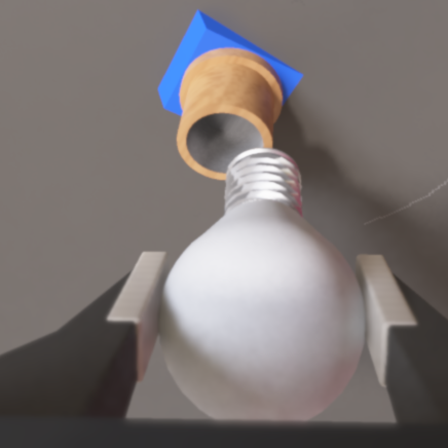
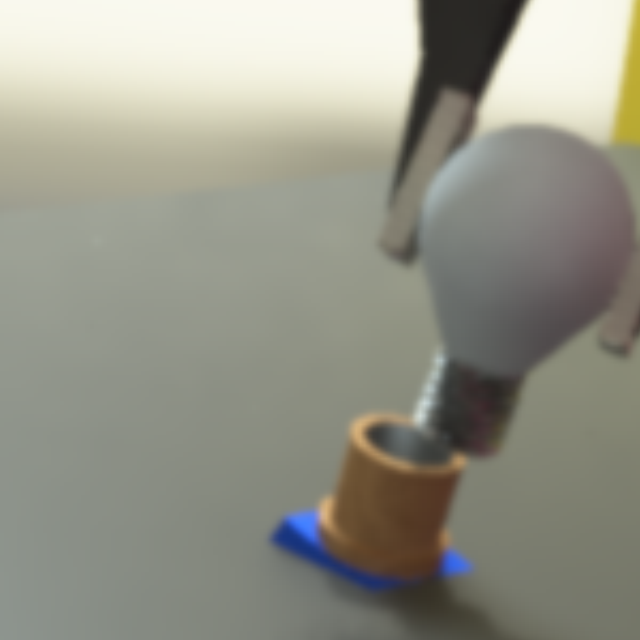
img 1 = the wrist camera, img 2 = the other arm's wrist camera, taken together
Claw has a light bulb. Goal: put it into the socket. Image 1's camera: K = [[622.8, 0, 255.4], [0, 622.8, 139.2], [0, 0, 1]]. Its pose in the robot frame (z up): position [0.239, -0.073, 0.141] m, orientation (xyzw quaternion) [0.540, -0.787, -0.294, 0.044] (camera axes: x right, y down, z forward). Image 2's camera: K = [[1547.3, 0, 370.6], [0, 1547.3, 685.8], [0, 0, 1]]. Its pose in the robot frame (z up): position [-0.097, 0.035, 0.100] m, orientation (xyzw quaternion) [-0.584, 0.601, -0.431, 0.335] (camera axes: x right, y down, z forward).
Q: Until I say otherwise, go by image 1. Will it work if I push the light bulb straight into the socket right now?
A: No. Shift the light bulb 9.6 mm left and 2.3 mm toward the camera. Then slide it straight in.
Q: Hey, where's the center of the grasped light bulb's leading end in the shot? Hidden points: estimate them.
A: (263, 174)
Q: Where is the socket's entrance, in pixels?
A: (224, 144)
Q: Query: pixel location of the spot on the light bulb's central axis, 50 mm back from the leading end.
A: (261, 377)
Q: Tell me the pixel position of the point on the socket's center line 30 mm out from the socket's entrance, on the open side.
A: (211, 239)
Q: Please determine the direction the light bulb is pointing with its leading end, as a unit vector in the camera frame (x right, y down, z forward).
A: [0.02, -0.63, 0.78]
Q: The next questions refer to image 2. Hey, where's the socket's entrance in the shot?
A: (408, 443)
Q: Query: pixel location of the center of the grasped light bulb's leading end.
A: (458, 436)
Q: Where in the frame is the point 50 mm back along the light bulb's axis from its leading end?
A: (549, 172)
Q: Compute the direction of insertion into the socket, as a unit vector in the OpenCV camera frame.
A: [-0.25, 0.80, 0.54]
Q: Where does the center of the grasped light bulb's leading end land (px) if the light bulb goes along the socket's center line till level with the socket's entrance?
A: (448, 467)
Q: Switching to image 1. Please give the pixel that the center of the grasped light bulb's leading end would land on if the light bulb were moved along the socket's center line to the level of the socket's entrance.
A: (264, 155)
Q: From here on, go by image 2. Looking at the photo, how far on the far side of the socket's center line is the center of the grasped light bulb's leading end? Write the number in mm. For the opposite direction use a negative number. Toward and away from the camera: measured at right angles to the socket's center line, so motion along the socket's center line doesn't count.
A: -5.2
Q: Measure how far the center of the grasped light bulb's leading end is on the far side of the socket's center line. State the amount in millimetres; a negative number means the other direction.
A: -5.2
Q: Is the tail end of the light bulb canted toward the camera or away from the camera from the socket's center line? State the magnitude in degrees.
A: Toward, 1°
